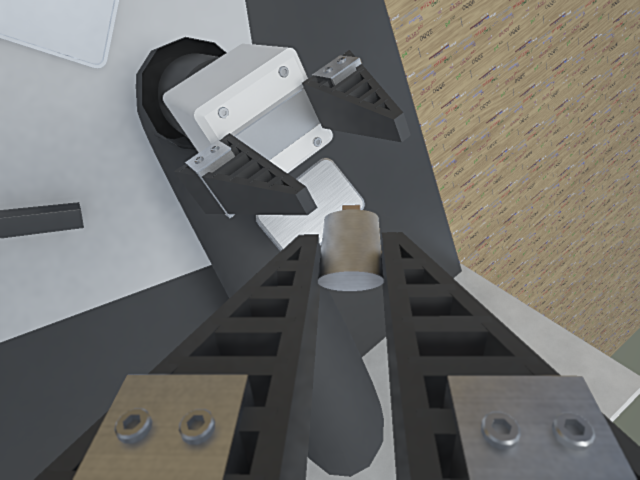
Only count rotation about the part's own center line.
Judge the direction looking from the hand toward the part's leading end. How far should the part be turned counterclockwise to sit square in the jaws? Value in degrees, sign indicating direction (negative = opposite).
0

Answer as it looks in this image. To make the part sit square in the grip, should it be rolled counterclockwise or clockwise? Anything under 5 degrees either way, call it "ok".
ok
